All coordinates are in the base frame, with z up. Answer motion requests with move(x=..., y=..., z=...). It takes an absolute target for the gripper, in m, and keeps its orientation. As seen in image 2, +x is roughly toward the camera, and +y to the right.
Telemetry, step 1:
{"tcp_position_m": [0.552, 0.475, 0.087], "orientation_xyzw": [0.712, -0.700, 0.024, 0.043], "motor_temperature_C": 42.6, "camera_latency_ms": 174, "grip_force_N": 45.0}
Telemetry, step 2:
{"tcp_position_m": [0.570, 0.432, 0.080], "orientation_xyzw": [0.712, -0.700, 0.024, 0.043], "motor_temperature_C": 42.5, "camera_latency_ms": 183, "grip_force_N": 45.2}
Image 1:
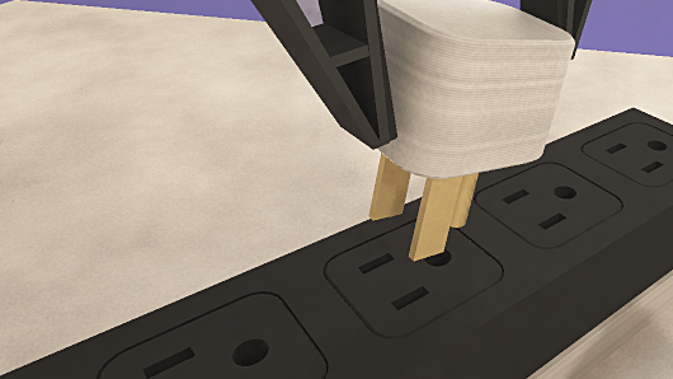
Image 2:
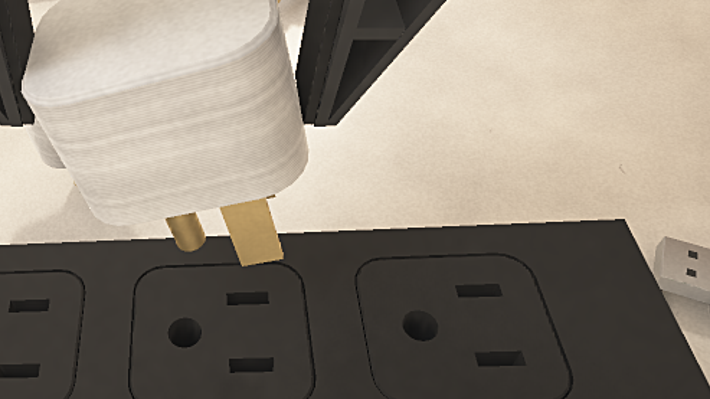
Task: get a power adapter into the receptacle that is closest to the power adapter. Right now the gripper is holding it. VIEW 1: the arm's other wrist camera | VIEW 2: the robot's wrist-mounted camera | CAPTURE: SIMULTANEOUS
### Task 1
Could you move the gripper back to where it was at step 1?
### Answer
move(x=0.552, y=0.475, z=0.087)
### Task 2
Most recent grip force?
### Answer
45.2 N
